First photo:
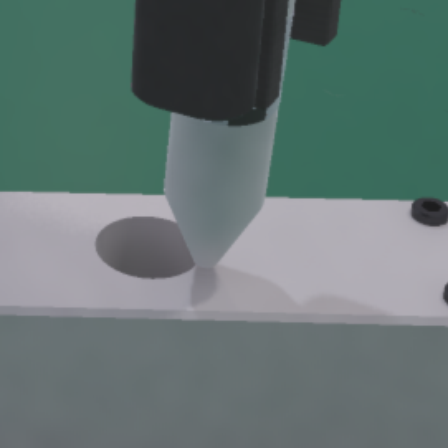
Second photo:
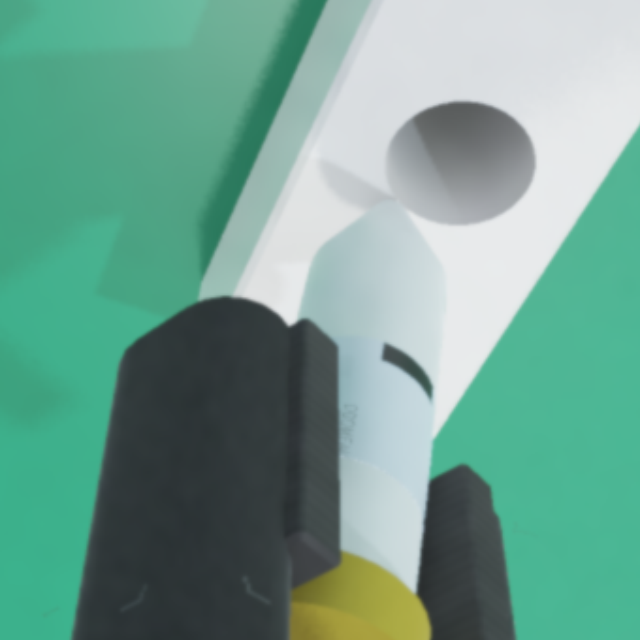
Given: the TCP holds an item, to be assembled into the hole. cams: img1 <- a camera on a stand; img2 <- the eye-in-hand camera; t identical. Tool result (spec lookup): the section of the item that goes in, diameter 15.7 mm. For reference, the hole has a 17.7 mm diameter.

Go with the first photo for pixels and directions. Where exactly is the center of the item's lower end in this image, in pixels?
(205, 260)

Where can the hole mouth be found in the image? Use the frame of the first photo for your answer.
(148, 246)

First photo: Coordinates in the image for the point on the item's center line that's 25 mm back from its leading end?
(221, 136)

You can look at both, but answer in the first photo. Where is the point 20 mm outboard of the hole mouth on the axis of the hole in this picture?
(155, 143)

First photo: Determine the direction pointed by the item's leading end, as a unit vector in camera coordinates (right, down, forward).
[-0.01, 0.83, 0.56]

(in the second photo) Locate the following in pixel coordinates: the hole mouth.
(460, 165)

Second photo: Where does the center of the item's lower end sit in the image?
(390, 213)

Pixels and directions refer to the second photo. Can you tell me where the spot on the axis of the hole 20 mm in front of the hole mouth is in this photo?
(466, 271)

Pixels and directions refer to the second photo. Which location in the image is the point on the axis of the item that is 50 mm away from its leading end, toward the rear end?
(334, 524)

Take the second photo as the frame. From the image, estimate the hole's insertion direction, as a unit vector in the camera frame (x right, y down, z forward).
[0.07, -0.61, 0.79]

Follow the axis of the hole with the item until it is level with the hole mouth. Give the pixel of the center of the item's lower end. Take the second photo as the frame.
(390, 207)

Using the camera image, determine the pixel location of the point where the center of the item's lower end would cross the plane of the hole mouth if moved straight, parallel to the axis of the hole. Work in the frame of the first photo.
(205, 266)

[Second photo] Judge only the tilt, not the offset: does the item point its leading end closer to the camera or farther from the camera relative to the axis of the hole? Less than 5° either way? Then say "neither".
neither

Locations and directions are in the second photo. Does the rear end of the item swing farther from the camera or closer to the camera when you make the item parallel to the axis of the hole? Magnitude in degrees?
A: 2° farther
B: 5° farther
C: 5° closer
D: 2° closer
A

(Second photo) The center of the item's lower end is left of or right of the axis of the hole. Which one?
left

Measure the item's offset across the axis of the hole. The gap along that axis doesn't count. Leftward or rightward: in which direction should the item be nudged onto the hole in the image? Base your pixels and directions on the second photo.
Rightward

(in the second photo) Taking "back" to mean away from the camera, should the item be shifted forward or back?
forward

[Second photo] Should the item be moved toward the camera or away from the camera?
toward the camera

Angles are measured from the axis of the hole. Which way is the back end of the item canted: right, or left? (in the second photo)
It's canted left.
